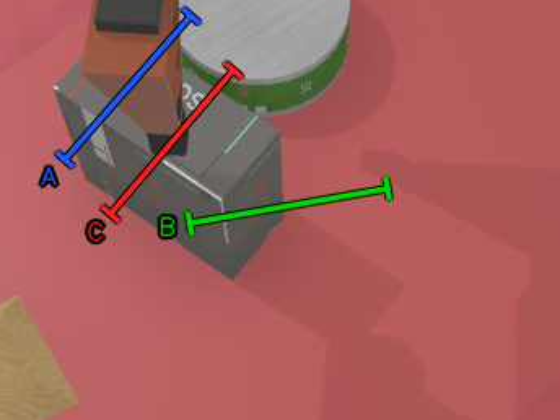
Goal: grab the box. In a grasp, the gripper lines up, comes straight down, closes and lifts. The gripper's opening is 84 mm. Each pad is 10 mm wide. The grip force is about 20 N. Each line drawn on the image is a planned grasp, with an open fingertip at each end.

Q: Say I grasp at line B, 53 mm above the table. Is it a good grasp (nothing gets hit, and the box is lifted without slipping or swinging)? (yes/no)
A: no
